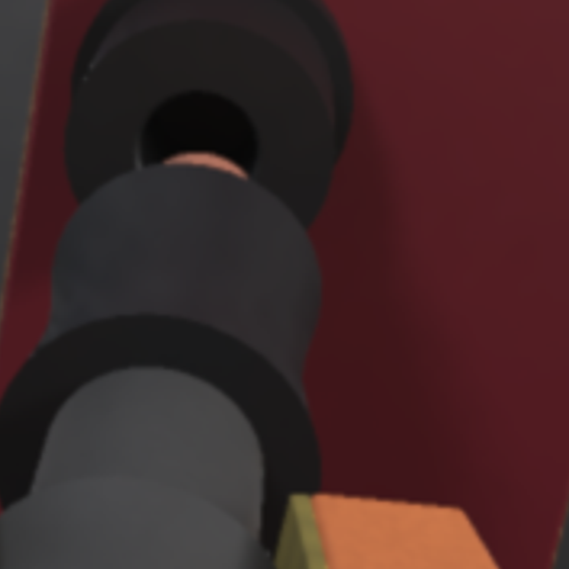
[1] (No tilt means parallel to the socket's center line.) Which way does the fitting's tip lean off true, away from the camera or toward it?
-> Toward

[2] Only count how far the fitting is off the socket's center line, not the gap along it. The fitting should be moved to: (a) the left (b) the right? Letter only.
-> a

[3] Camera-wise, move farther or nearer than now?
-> Nearer

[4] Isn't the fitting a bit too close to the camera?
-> No
